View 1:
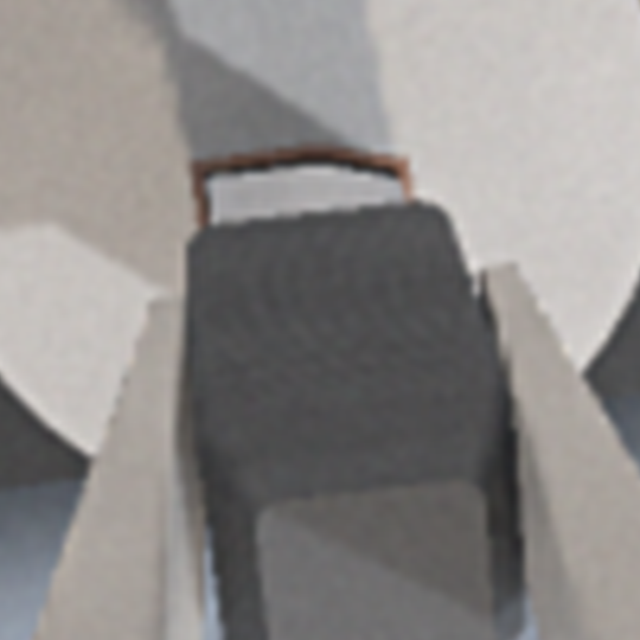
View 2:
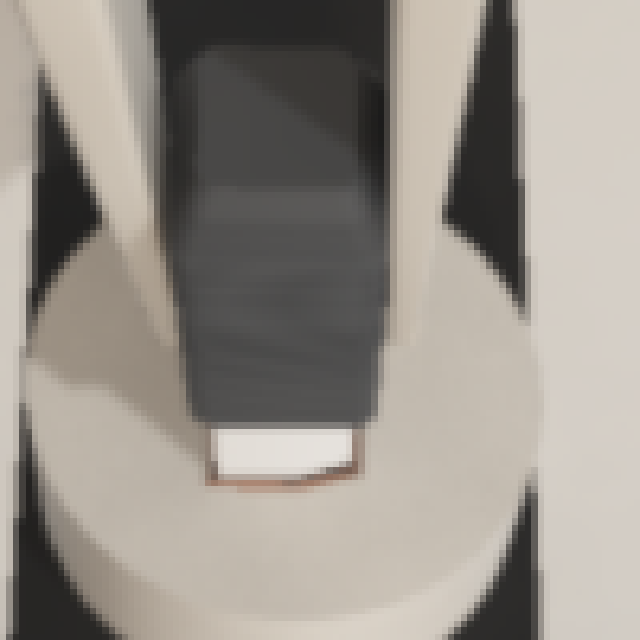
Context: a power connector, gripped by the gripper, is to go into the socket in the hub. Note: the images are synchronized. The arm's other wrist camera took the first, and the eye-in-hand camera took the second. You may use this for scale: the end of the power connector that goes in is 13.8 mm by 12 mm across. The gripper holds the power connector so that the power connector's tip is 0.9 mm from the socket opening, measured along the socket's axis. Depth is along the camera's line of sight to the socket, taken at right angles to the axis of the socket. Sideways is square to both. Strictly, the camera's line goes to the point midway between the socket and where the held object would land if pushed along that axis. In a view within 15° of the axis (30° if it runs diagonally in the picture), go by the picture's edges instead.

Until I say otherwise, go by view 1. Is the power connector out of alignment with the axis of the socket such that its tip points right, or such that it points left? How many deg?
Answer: 4 degrees right
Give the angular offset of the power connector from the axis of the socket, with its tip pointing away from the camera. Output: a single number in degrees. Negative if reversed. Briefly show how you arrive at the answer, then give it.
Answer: Tip at (311, 243)
30 mm back along its center line: (347, 430)
If it were straight, that would be at (371, 396)
The difference has a component of 23.7 px away from the camera
At about 14.84 px/mm, that's 23.7 / 14.84 = 1.6 mm
Its tail end leans asin(1.6 / 30) = 3° that way, so its tip points toward the camera
=> -3
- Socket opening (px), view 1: (309, 238)
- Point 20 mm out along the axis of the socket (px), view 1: (346, 333)
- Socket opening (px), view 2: (284, 429)
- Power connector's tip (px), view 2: (285, 424)
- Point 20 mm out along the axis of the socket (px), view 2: (294, 313)
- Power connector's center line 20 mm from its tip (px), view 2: (283, 320)
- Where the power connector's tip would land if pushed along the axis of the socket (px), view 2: (285, 429)
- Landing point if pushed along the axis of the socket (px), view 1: (309, 239)
